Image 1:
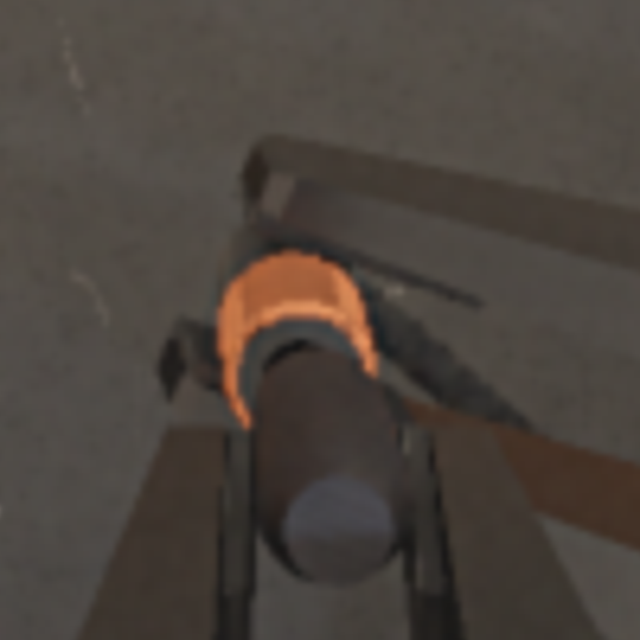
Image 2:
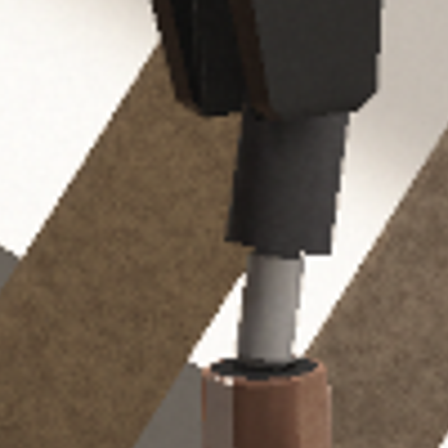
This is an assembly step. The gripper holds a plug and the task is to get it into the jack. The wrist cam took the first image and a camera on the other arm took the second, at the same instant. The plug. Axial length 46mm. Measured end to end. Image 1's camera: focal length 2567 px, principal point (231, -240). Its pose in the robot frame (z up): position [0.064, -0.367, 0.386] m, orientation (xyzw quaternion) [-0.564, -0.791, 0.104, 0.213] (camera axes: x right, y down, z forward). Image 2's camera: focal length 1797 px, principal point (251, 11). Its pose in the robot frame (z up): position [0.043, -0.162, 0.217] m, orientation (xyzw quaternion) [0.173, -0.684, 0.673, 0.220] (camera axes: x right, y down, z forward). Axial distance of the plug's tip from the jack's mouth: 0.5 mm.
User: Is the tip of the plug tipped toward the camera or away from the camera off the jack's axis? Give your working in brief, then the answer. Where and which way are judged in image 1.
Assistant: If it were straight, the plug would be seen about 22° from end-on
It's seen about 11° from end-on
Its rear end leans 22 - 11 = 11° toward the camera, so its tip points away from the camera
=> away
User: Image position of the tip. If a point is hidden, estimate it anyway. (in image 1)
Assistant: (314, 388)
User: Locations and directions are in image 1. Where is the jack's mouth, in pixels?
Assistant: (300, 377)
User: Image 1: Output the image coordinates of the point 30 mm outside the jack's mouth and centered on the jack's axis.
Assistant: (325, 546)
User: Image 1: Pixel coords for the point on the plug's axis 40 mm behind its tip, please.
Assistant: (335, 510)
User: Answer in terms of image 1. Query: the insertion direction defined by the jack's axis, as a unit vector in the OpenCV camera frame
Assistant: [-0.03, -0.14, 0.99]
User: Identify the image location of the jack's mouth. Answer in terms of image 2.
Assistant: (264, 367)
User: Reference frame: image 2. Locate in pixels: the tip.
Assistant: (262, 364)
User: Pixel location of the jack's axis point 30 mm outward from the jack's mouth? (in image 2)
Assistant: (255, 50)
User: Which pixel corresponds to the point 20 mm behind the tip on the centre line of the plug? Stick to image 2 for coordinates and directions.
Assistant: (290, 152)
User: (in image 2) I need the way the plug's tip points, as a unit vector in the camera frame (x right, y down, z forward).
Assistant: [-0.13, 0.99, -0.07]
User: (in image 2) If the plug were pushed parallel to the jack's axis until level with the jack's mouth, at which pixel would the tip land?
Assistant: (262, 370)
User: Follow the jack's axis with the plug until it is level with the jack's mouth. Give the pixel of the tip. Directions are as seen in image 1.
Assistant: (313, 386)
